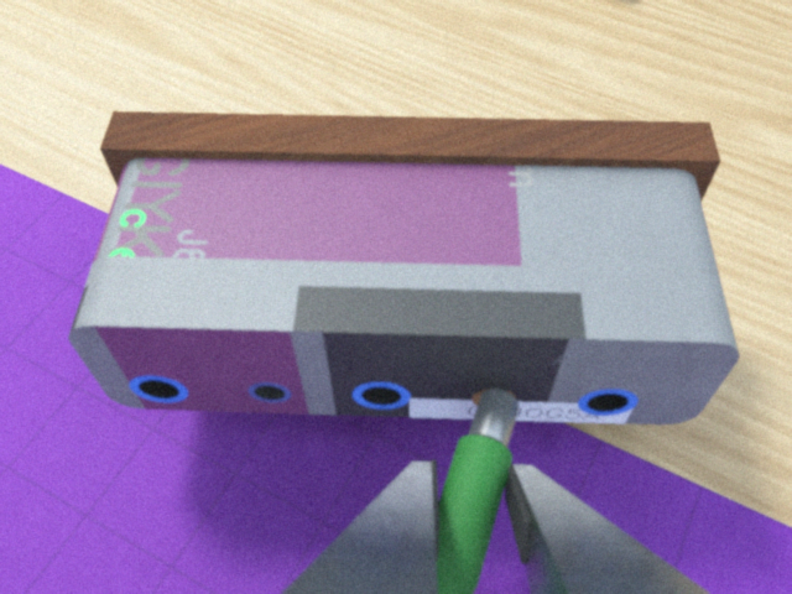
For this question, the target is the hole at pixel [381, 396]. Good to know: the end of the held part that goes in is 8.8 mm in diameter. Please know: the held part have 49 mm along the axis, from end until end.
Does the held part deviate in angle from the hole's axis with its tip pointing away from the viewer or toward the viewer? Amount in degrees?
4° away
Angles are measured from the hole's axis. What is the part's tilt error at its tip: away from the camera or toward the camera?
The tip is off by 4° away from the camera.
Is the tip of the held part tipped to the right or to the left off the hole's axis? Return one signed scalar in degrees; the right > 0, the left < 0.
17
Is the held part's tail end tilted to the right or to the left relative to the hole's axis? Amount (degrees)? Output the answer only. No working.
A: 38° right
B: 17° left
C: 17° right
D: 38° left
B
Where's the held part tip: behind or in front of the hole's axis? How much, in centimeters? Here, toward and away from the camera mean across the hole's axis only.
0.25 cm in front
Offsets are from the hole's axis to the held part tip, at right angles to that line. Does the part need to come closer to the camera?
No.
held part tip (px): (501, 396)
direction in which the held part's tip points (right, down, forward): [0.33, -0.74, 0.58]
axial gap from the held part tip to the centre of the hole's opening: 0.11 cm
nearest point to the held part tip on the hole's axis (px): (381, 400)
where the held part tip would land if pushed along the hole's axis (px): (501, 392)
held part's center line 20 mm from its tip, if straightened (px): (505, 482)
